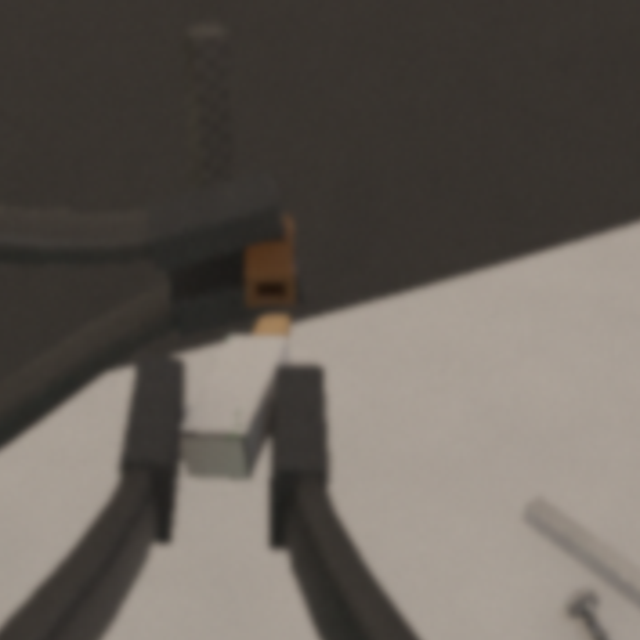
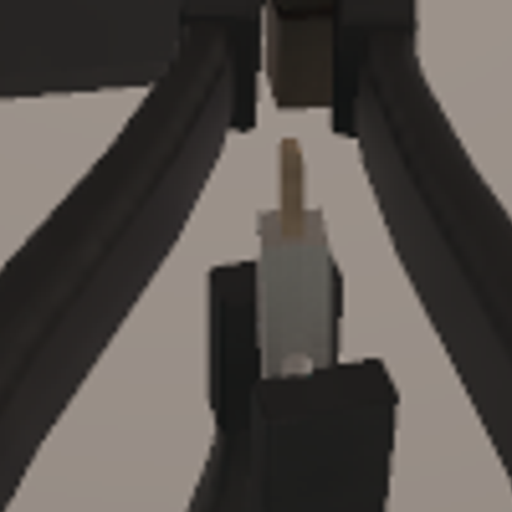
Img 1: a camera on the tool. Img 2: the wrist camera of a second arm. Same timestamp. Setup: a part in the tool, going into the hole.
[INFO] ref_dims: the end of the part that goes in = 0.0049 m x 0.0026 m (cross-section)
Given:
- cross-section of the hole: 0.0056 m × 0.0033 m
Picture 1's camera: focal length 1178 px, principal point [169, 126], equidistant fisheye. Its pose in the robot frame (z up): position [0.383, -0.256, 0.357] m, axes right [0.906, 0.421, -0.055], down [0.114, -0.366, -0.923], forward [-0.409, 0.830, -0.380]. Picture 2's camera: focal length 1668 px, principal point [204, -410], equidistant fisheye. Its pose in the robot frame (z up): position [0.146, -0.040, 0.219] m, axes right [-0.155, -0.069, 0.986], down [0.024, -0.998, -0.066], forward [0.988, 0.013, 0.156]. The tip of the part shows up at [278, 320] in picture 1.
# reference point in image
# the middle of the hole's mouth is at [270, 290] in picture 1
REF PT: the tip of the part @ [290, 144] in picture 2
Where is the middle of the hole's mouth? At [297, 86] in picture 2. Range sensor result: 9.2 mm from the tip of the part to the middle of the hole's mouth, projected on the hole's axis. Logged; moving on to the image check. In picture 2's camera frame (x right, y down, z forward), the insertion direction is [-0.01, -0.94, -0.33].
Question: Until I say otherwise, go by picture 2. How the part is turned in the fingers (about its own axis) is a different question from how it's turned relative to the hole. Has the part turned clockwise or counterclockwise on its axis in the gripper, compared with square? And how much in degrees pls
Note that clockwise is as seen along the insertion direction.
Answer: Can't tell exactly from this view: probably between 1 deg counterclockwise and 31 deg counterclockwise. I'd look again from closer, or from another side.
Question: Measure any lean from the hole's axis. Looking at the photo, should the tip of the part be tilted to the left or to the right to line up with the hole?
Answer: To the right.
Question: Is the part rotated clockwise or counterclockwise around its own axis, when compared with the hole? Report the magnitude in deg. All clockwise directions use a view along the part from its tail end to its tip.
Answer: Can't tell exactly from this view: probably between 3 deg clockwise and 27 deg counterclockwise. A closer look or another angle would help.
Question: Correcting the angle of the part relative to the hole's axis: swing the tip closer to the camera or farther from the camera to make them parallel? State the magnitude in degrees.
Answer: 14 deg closer
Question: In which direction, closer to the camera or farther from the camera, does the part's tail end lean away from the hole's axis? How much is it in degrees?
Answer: 14 deg closer
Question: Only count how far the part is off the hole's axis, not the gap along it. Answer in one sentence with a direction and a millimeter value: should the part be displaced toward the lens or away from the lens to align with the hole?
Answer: It should be displaced 1.3 mm toward the lens.
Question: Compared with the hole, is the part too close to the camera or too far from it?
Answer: Too far
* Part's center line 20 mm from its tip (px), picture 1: [246, 390]
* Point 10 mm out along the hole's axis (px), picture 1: [270, 321]
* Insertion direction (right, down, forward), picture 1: [0.08, -0.39, 0.92]
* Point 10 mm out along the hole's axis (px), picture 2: [295, 156]
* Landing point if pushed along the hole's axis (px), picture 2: [292, 79]
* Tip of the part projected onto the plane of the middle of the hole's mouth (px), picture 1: [278, 292]
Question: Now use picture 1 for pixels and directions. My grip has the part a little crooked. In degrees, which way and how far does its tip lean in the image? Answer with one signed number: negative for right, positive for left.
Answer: -14°
